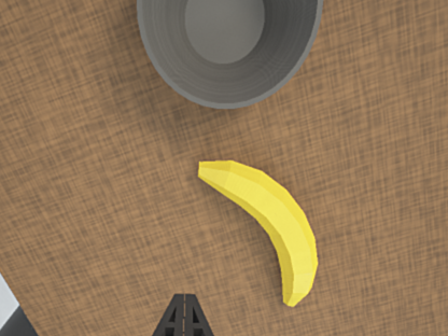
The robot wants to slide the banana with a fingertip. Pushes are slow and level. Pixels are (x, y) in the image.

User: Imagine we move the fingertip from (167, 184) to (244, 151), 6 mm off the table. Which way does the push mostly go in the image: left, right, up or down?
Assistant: right

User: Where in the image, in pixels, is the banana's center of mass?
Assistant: (276, 228)

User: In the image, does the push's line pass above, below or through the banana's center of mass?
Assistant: Above it

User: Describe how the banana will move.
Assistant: It slides, and turns clockwise by about 20° (seen from above).
